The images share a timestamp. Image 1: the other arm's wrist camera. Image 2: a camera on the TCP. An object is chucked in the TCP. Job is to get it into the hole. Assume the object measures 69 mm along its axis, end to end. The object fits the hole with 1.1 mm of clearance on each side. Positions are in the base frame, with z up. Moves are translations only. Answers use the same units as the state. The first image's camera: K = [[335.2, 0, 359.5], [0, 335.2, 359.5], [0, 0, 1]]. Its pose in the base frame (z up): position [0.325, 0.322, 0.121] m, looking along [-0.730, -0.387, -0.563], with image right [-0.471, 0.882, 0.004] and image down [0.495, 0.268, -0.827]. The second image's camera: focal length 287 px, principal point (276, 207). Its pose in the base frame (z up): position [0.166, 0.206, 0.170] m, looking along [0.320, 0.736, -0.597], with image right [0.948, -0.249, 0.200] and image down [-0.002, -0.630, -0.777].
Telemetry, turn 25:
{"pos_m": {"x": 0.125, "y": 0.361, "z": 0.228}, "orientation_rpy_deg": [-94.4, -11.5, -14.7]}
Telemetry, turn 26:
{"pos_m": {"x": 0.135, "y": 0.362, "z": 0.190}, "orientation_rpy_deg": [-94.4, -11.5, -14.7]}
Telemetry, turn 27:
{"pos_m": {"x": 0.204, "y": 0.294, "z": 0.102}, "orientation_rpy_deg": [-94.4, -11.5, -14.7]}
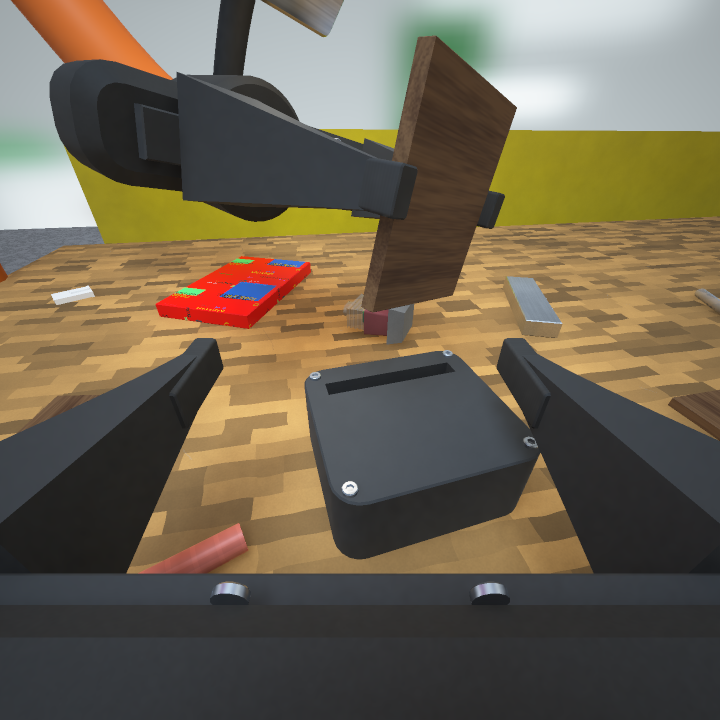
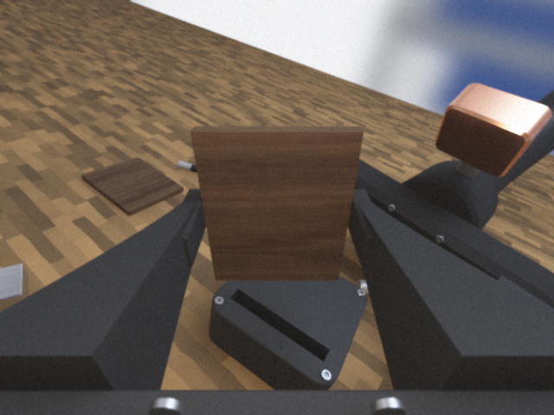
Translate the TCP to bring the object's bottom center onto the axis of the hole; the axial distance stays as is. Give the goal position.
{"x": 0.211, "y": 0.290, "z": 0.102}
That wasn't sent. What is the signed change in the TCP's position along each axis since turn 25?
{"x": 0.079, "y": -0.067, "z": -0.126}
